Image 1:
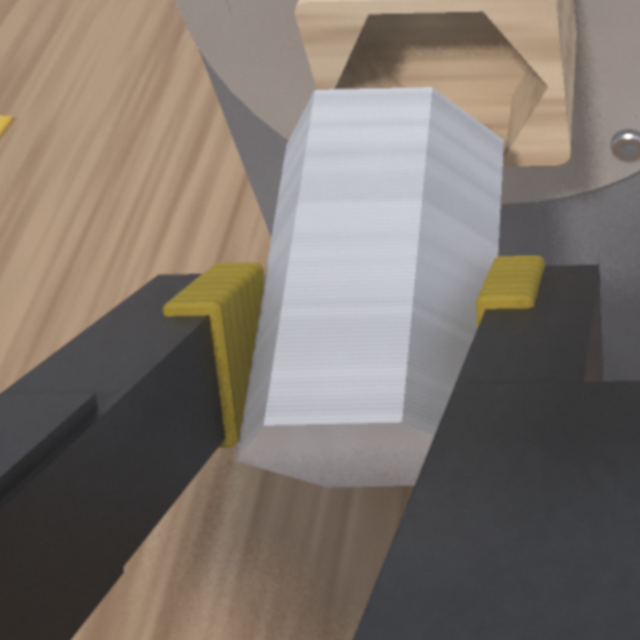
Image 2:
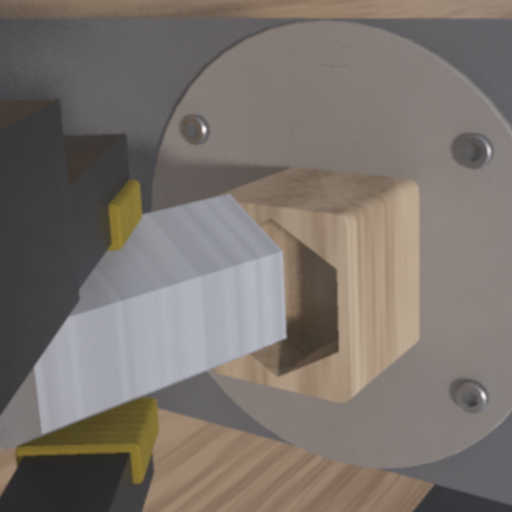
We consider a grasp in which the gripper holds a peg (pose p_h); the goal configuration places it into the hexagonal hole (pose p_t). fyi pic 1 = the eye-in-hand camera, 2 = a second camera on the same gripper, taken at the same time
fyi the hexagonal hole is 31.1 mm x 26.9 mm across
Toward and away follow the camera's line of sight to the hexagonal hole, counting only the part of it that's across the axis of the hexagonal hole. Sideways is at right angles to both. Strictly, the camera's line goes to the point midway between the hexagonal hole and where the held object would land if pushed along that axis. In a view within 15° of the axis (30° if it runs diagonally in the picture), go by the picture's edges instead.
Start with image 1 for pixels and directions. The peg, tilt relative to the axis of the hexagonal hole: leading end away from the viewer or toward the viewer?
toward
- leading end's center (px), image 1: [395, 142]
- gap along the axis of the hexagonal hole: 7.6 mm

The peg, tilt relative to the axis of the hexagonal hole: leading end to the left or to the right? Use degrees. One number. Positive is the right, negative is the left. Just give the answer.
-5

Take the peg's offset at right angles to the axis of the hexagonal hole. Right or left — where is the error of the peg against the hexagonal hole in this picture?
Left

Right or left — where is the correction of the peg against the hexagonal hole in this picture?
Right

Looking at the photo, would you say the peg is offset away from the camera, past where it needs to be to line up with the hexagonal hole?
Yes
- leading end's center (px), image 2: [234, 278]
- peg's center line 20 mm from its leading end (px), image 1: [381, 271]
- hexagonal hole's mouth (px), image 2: [274, 299]
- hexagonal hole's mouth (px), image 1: [440, 89]
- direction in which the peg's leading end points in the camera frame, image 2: [0.72, -0.20, 0.67]
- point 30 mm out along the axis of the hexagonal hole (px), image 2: [169, 359]
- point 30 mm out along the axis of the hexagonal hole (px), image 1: [412, 244]
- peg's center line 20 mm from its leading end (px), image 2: [138, 308]
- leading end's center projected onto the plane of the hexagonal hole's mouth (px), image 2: [258, 265]
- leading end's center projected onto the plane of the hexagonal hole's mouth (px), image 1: [402, 107]

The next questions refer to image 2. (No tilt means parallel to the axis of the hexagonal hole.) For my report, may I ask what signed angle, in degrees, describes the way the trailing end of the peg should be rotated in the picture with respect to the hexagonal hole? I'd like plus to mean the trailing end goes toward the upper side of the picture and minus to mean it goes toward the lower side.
-8°

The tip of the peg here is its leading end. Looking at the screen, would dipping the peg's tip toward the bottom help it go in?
No
